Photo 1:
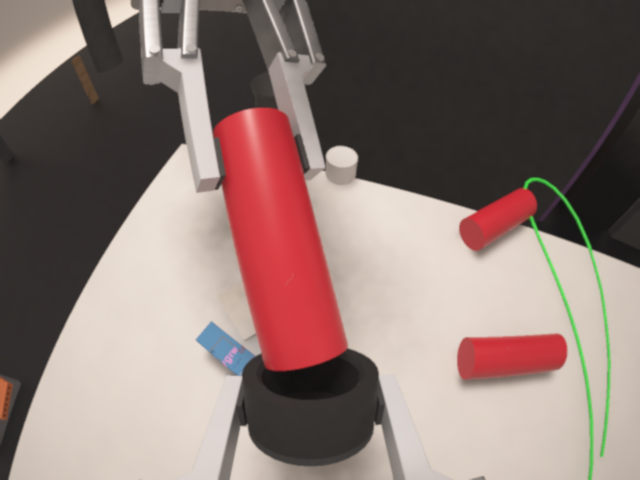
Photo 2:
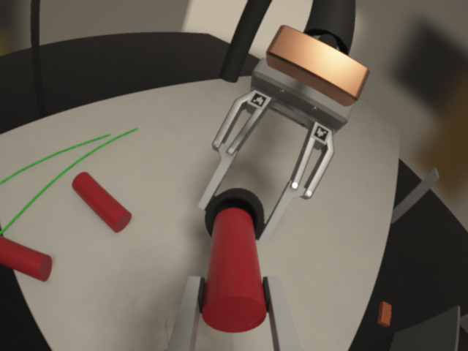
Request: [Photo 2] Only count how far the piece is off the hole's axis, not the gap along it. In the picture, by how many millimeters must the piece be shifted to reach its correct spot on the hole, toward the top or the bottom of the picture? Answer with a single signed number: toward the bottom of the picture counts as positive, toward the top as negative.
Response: -3 mm
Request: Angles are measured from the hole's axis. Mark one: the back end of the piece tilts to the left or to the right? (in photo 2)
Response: right
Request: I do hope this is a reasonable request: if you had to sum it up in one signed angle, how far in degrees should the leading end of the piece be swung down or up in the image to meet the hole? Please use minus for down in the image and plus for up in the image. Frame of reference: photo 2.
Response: -16°
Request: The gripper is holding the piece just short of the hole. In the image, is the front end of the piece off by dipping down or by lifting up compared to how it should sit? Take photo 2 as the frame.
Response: up
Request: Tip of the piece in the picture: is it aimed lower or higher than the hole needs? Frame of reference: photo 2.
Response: higher
